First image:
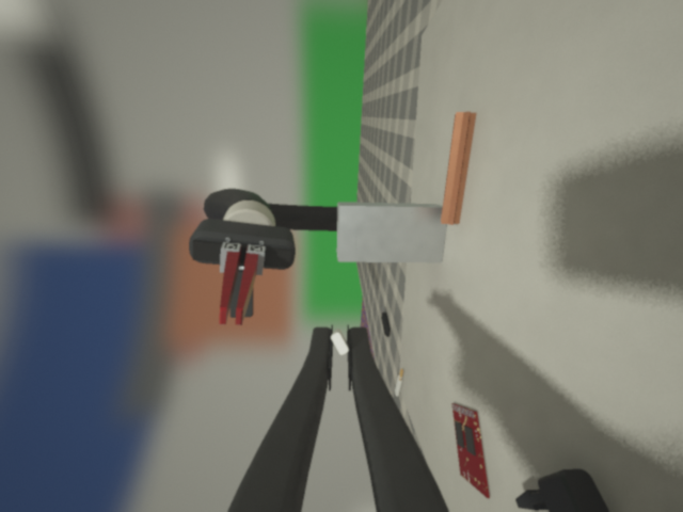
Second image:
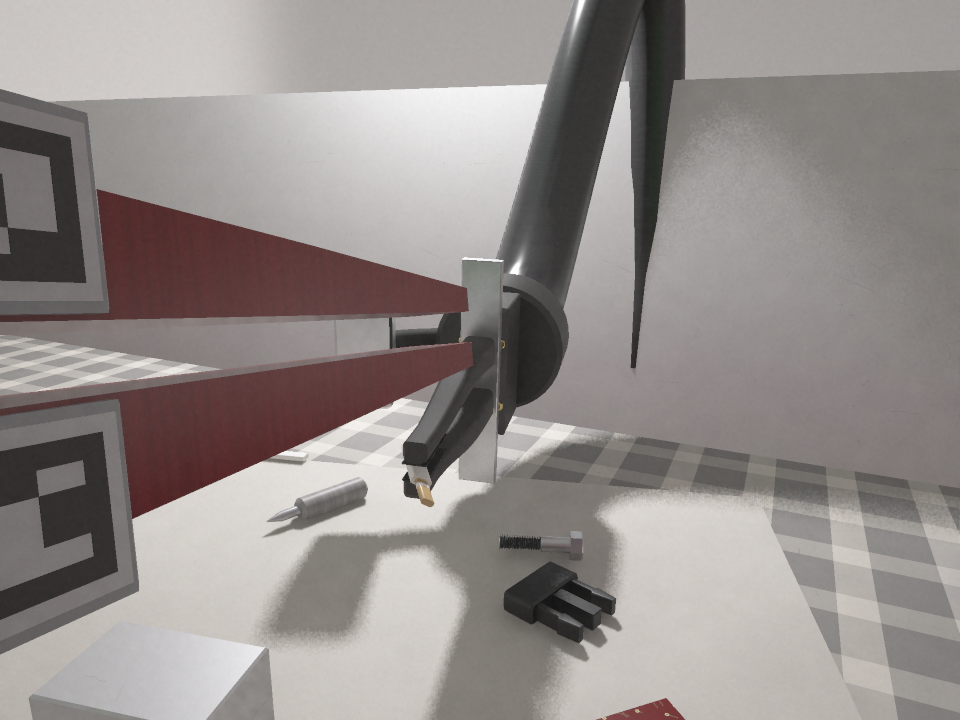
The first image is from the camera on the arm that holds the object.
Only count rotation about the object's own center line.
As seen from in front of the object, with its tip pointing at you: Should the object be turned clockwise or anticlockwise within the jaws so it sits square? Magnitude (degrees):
Anticlockwise, 30 degrees

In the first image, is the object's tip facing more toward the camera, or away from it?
Away
